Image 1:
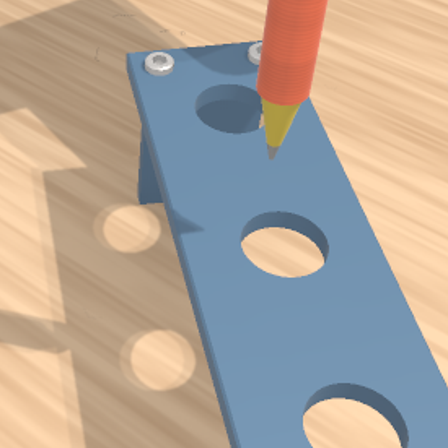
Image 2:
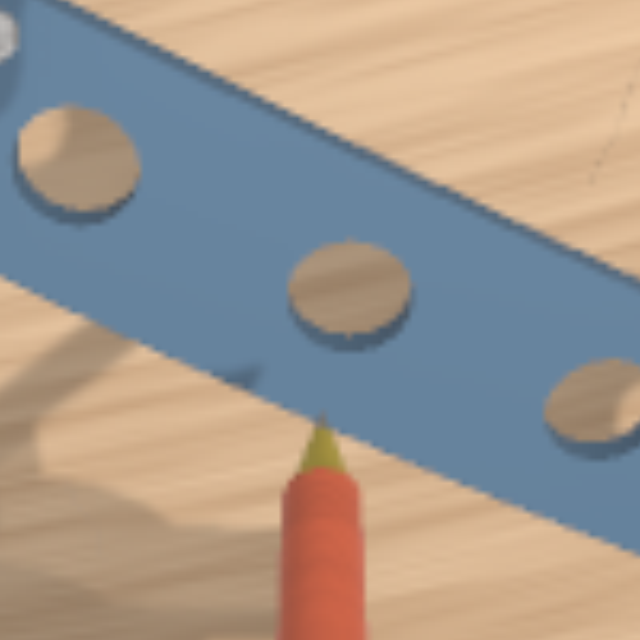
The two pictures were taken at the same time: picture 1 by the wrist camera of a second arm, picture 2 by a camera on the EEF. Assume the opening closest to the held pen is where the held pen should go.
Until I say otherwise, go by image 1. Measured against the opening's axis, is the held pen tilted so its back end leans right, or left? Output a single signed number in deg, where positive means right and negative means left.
-1

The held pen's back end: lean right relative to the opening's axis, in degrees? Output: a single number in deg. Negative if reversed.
-1

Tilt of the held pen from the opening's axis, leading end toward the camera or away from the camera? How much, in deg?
1° away

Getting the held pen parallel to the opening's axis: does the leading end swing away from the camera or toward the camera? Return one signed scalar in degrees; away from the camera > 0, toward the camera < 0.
-1

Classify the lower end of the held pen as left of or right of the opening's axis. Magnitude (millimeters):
4.5 mm left

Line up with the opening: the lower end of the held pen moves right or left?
Right

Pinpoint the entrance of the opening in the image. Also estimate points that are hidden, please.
[284, 243]

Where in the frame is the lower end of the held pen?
[271, 158]

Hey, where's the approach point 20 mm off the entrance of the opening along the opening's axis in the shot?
[303, 155]

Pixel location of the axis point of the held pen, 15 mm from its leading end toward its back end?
[284, 82]

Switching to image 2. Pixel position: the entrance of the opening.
[350, 297]

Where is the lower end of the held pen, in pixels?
[322, 416]

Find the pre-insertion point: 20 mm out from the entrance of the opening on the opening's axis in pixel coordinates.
[353, 393]

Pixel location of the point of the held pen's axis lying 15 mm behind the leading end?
[322, 506]

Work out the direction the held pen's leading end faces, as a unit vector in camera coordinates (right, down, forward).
[0.00, -0.28, 0.96]

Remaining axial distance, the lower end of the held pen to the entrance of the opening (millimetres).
18.9 mm

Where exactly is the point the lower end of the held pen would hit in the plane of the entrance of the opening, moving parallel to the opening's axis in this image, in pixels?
[322, 324]

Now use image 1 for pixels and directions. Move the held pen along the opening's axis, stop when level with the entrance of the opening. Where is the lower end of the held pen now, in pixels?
[255, 240]
